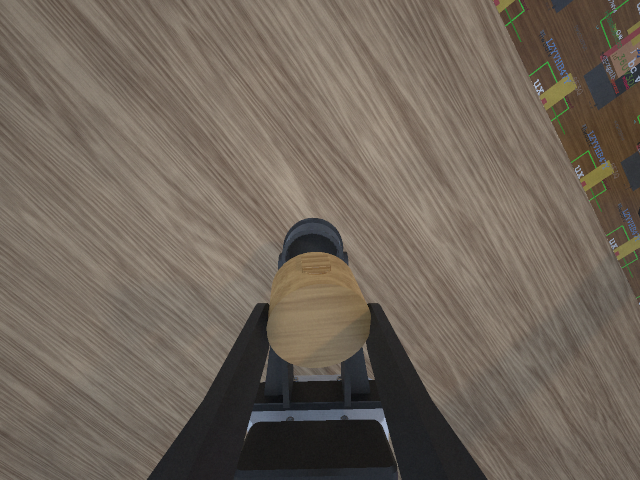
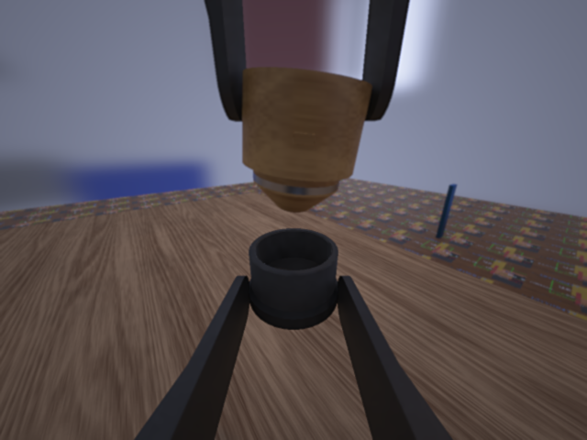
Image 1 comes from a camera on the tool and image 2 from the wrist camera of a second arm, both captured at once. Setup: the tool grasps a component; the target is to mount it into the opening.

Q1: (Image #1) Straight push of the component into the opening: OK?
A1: Not yet. Tilt the component's tail end 6° to the left and 3° nearer to the camera, pivoting on its leading end. Then push it straight in.
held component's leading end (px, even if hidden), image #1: [311, 273]
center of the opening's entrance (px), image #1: [312, 259]
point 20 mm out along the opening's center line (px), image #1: [311, 276]
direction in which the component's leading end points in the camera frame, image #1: [-0.11, -0.36, 0.93]
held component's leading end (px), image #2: [293, 205]
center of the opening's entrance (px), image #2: [293, 246]
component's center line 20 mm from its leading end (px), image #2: [300, 145]
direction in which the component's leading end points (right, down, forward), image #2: [-0.10, 0.88, 0.45]
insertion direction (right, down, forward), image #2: [0.00, 0.92, 0.39]
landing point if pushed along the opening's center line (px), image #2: [293, 246]
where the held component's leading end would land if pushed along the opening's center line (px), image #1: [312, 259]
